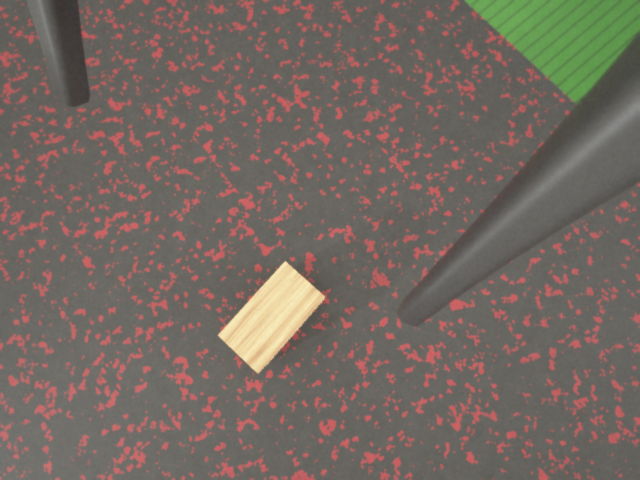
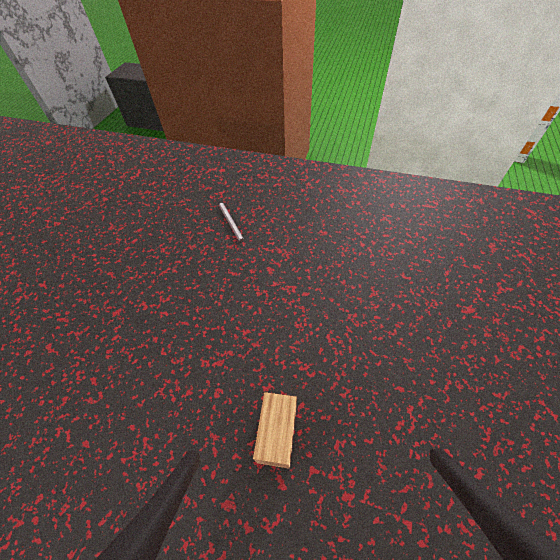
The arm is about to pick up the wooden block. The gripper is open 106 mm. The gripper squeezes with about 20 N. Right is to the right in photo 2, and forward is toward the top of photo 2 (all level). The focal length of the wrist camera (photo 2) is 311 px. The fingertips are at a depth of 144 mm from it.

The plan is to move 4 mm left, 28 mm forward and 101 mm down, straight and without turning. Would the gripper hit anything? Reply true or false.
true

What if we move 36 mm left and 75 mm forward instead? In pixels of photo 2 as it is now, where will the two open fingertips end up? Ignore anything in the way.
[159, 317] and [335, 313]

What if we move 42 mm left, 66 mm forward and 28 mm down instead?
[161, 349] and [321, 346]

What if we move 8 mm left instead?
[183, 458] and [412, 455]

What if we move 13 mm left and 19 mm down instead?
[184, 461] and [391, 460]
